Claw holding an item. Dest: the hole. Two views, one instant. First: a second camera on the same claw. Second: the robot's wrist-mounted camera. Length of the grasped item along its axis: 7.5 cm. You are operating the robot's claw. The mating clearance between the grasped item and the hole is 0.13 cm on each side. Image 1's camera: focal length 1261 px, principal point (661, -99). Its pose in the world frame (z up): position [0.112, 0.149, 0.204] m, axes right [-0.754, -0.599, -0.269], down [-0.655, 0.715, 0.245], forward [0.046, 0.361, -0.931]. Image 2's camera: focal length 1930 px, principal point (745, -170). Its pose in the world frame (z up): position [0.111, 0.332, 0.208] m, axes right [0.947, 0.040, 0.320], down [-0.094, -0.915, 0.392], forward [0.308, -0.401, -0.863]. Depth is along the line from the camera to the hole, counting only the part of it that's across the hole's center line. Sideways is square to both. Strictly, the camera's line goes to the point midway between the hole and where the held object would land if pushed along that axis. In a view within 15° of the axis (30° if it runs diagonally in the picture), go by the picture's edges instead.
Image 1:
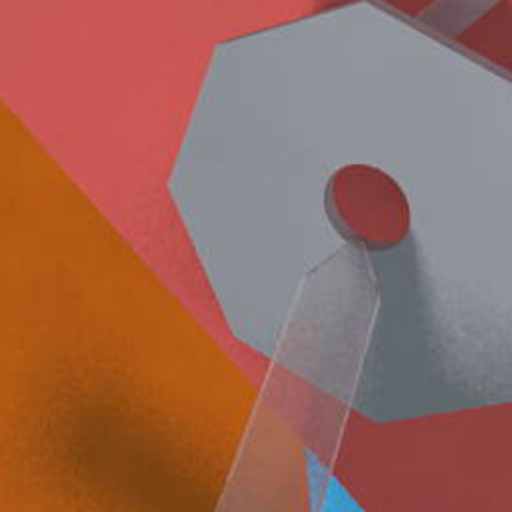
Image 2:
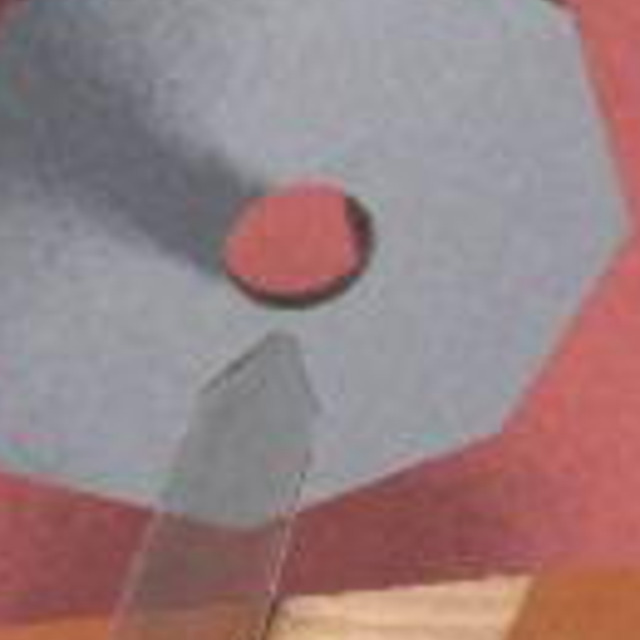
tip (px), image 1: (355, 246)
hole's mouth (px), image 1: (366, 208)
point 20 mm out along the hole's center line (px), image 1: (268, 303)
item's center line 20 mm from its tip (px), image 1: (308, 390)
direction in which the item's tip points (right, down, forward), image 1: [0.00, -0.42, 0.91]
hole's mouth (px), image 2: (300, 248)
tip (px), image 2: (282, 342)
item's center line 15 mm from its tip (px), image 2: (230, 501)
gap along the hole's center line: 8 mm
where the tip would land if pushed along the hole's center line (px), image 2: (269, 275)
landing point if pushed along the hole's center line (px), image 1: (390, 211)
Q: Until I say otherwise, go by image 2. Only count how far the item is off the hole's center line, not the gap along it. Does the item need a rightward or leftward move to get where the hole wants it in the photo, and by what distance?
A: Rightward, 3 mm
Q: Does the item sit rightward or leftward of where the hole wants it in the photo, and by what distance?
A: Leftward, 3 mm
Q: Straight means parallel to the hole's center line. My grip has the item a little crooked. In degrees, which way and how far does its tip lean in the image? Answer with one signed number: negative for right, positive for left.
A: -18.6°
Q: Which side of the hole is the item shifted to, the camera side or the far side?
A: The far side, 2 mm.
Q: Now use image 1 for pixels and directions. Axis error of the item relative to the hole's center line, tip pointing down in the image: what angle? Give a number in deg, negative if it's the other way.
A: -18.4
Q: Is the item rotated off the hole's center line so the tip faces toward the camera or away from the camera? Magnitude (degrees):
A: 3.0° away
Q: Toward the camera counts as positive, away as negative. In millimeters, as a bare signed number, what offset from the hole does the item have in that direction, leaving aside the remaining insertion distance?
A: 2
